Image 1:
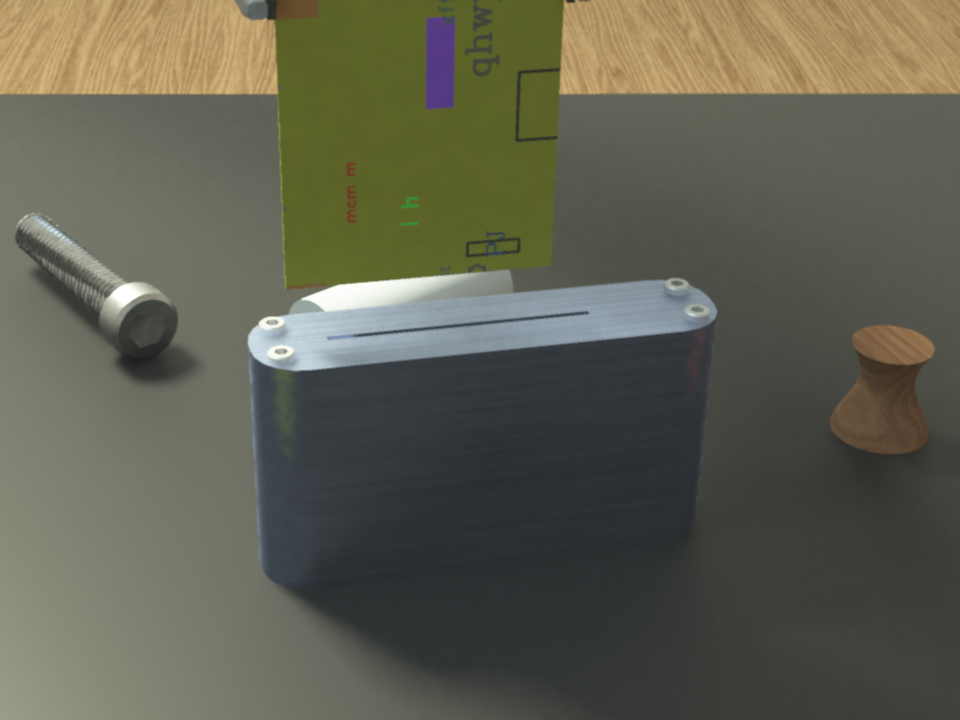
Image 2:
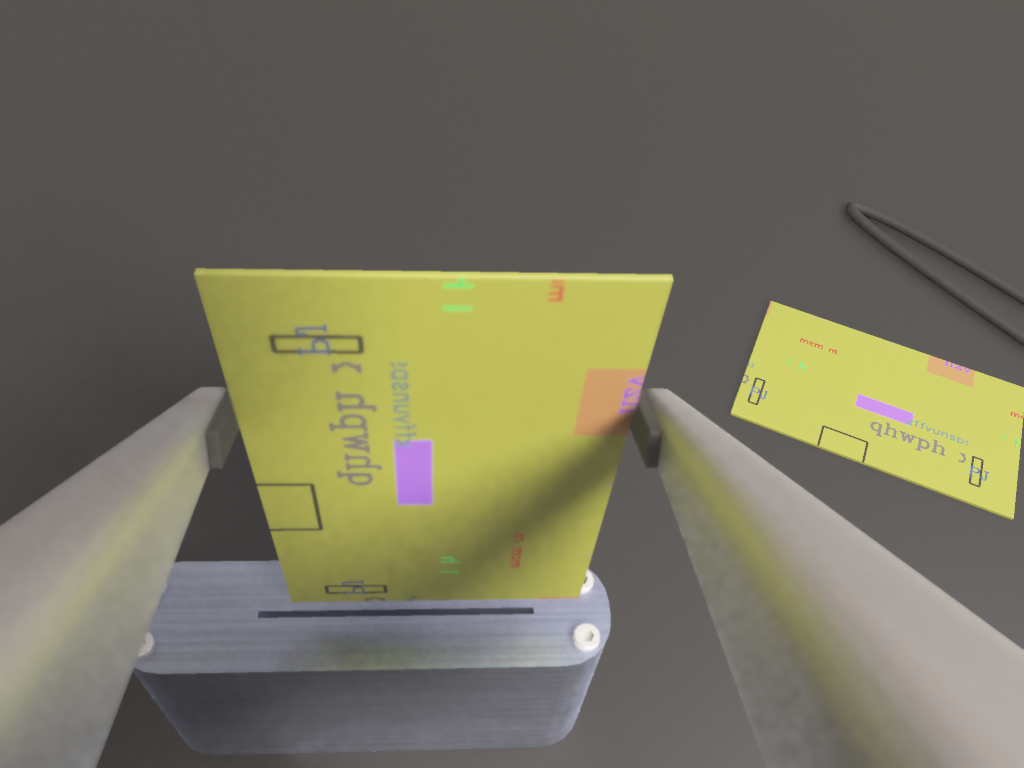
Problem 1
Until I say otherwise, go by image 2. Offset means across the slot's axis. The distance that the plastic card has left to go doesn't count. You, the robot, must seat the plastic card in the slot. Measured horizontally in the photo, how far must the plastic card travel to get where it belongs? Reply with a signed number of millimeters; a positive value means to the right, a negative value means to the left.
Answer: -7.7 mm

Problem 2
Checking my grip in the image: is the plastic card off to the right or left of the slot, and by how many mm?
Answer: Right, 7.7 mm

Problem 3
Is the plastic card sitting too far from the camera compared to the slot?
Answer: No

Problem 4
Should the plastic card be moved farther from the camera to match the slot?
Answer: Yes
